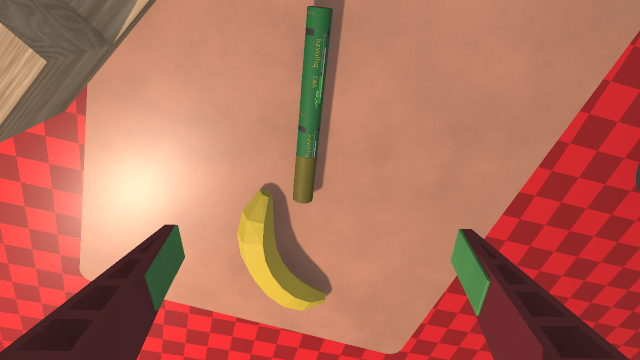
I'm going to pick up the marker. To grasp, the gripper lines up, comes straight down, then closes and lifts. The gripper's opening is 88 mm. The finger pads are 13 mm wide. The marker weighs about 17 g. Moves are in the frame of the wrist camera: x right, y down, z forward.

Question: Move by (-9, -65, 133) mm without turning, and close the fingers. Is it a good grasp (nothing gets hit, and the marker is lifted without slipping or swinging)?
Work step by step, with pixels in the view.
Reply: Open fingertips: (243, 115) and (369, 117)
Their height above the table: 13 mm
Way in: clear.
The fingers overlap it by 3 mm from their tips.
They meet a corner or a slope.
That's too steep for friction to hold.
Answer: No.
